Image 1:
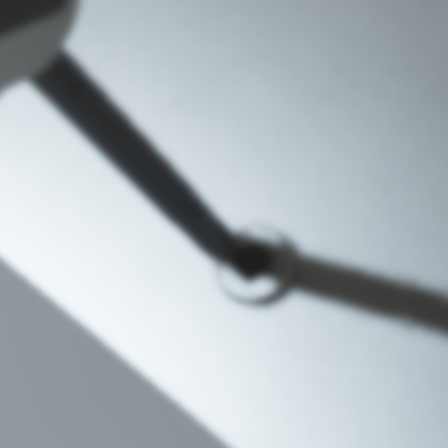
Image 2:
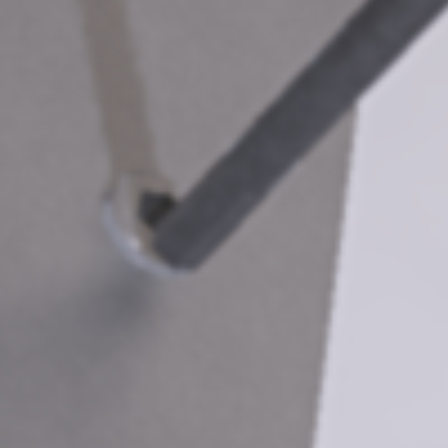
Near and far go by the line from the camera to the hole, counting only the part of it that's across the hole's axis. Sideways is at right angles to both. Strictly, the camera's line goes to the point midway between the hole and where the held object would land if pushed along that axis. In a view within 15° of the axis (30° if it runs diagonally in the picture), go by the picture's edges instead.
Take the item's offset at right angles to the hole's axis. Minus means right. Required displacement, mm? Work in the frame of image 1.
-3 mm
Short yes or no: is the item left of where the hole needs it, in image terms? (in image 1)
Yes
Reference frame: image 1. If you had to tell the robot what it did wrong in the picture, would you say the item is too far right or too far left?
I'd say it's too far left.
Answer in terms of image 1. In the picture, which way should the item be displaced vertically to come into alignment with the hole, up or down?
Down
